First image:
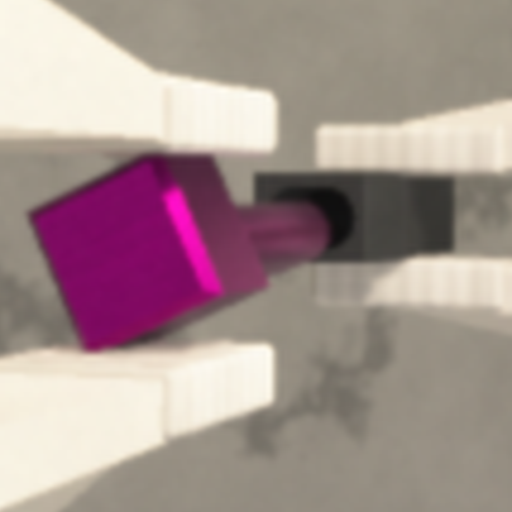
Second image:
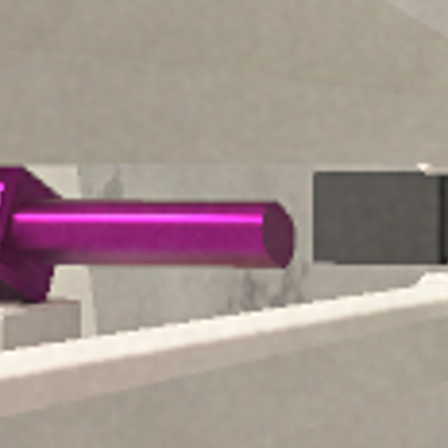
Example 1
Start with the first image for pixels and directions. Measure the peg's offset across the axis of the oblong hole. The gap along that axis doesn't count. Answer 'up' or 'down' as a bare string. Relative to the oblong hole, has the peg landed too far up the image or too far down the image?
down

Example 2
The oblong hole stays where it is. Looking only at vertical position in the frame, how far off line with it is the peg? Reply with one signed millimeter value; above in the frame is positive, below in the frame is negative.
-2.0 mm

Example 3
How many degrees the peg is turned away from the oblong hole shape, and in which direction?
24° counterclockwise

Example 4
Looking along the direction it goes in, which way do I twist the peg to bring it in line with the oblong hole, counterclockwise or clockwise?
Twist it 24° clockwise.

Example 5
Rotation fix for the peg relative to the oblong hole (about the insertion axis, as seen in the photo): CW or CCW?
CW

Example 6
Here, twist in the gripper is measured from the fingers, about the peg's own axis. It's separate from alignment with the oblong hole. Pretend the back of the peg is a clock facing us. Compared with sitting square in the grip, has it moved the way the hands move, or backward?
It has moved backward, 25°.
